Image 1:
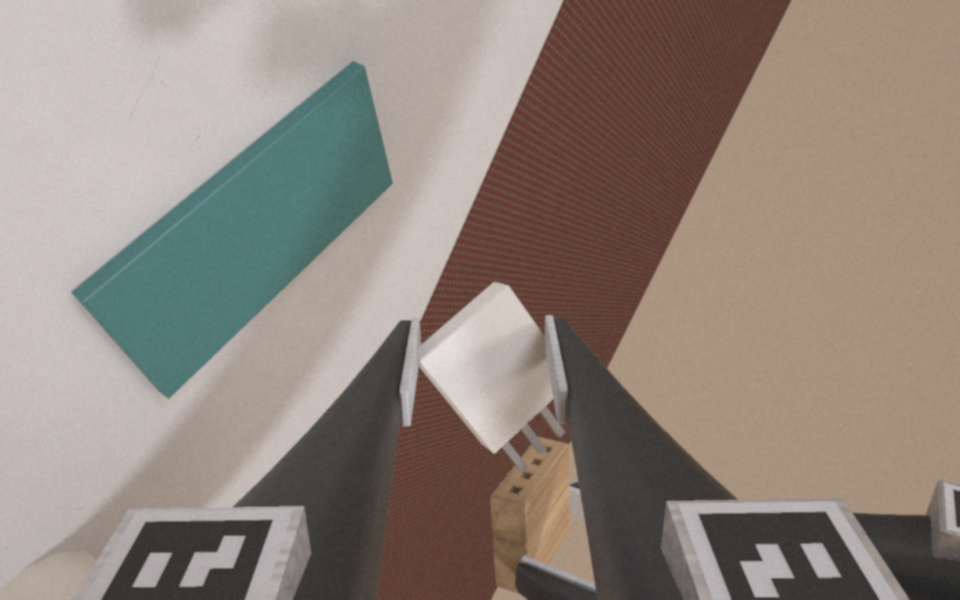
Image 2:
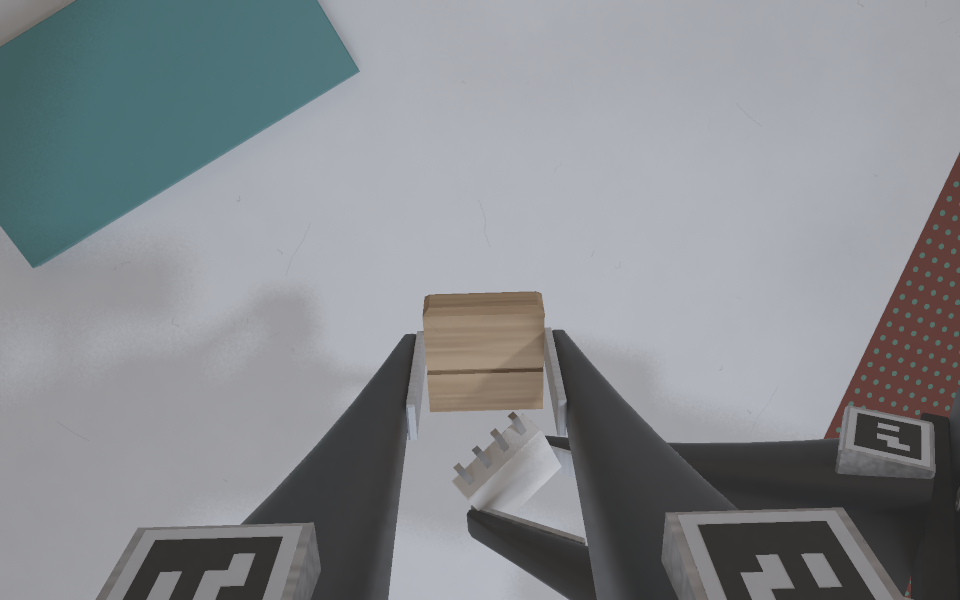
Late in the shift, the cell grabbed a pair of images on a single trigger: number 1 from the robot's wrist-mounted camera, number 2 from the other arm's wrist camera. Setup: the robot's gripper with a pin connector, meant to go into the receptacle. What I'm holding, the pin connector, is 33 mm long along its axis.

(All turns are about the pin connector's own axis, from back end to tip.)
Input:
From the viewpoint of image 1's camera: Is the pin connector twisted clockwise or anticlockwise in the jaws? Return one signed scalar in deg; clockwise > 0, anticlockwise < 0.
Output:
-27
